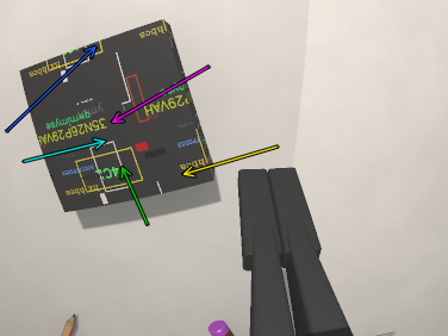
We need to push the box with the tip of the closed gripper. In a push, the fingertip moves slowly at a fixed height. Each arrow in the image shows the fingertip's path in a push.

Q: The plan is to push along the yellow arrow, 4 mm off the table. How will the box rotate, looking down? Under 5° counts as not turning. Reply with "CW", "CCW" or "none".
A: CW
